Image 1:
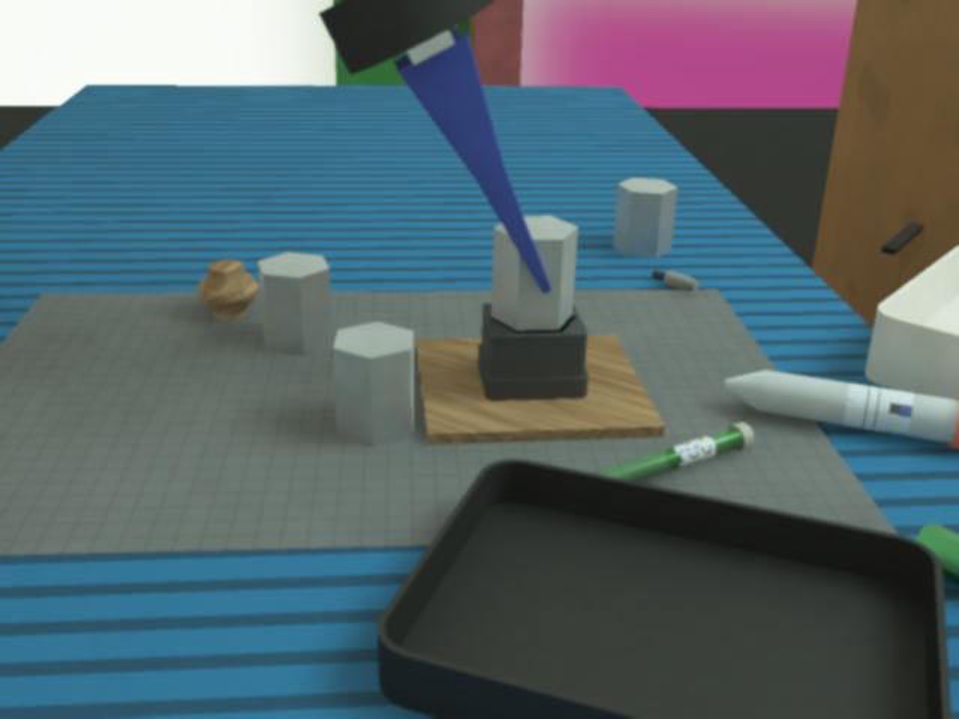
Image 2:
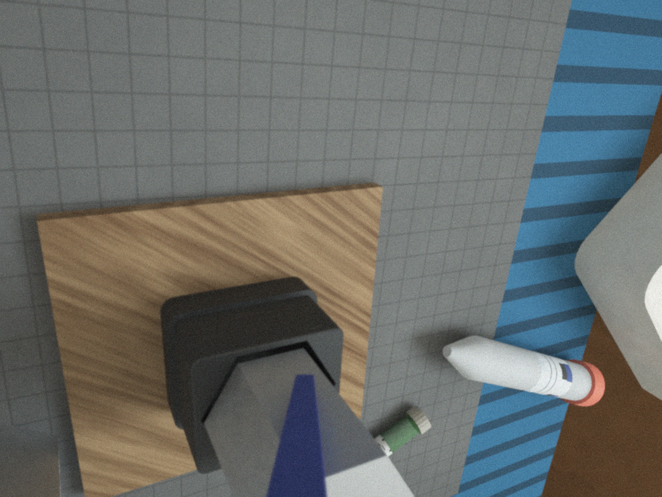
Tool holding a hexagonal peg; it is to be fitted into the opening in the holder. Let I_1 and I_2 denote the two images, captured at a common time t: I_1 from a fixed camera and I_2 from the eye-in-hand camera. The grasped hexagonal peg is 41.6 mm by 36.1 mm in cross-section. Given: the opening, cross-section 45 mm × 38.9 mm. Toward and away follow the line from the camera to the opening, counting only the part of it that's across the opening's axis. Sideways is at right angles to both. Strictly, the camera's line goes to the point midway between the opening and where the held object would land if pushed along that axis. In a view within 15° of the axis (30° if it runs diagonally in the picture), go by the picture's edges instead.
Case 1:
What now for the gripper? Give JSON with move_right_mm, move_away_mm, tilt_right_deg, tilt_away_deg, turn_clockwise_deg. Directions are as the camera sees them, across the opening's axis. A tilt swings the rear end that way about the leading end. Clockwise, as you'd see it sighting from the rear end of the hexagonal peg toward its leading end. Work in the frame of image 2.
{"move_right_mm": 0.9, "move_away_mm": 0.4, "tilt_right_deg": 0, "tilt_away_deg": 0, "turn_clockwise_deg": 0}
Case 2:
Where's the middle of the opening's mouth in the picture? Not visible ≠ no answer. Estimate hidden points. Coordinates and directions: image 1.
(533, 317)
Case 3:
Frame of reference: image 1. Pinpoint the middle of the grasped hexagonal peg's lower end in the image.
(531, 315)
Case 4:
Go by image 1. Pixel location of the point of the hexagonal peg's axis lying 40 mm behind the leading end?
(535, 240)
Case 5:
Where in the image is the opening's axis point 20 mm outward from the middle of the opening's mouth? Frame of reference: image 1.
(535, 281)
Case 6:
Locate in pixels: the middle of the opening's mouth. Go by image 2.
(272, 401)
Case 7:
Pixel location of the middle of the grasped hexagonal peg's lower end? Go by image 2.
(270, 404)
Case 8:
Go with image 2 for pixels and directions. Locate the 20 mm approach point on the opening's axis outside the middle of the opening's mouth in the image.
(298, 444)
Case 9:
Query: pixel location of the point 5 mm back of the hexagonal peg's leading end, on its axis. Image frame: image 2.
(276, 414)
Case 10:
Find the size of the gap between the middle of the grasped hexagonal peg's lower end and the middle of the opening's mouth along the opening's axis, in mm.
1.4 mm
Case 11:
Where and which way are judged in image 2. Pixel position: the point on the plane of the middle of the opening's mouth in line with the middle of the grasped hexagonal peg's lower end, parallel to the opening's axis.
(269, 401)
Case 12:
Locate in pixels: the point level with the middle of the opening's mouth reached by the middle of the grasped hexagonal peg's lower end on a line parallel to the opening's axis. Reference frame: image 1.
(531, 317)
